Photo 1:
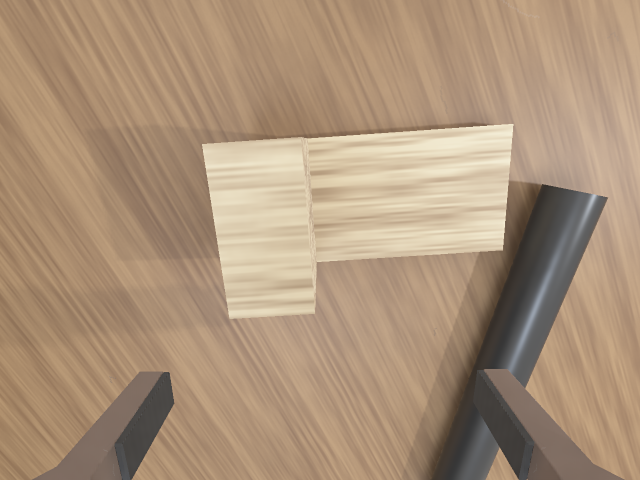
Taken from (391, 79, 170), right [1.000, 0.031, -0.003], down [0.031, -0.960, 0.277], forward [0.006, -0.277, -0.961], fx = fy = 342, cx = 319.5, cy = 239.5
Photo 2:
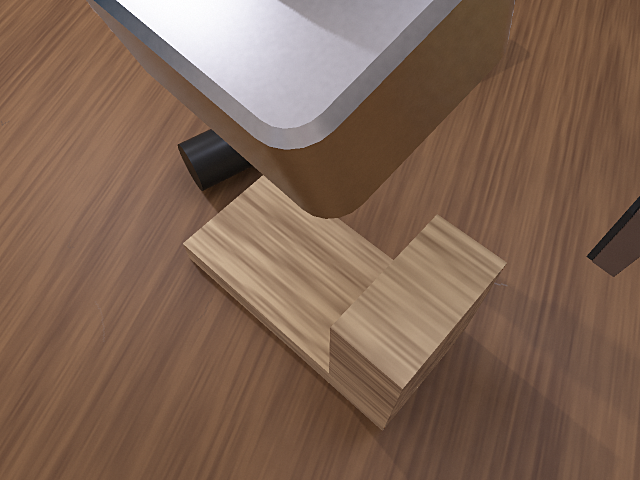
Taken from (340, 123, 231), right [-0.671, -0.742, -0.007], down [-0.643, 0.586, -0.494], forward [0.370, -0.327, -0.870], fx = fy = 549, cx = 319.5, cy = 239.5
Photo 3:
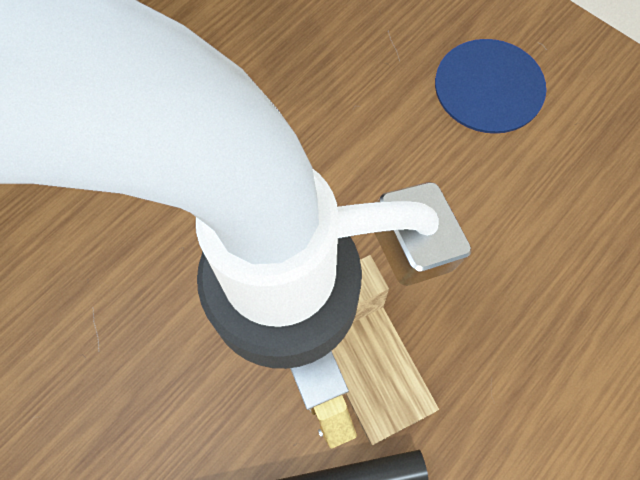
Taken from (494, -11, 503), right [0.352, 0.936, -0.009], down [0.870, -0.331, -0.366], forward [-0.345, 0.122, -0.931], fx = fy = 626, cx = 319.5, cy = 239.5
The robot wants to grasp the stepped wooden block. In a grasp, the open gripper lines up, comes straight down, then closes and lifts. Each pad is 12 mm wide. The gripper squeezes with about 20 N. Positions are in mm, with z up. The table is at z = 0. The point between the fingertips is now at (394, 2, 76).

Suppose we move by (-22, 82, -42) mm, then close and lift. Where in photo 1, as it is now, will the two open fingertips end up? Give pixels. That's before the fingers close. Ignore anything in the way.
(142, 126) and (402, 123)

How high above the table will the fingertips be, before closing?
34 mm

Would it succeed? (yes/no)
no
